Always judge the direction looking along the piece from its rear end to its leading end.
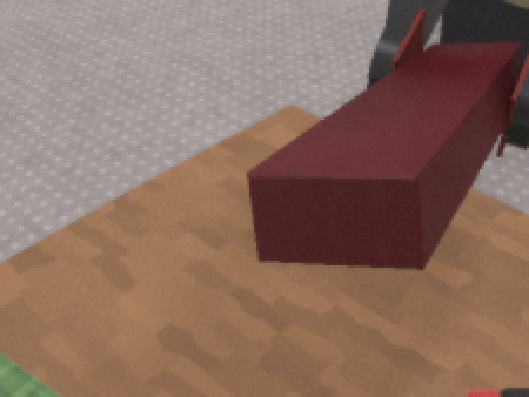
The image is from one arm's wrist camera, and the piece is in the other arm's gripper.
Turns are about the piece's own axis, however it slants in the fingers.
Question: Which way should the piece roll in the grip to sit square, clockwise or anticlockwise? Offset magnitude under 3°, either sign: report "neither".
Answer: anticlockwise

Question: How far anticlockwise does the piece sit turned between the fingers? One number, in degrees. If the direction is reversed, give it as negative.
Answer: -19
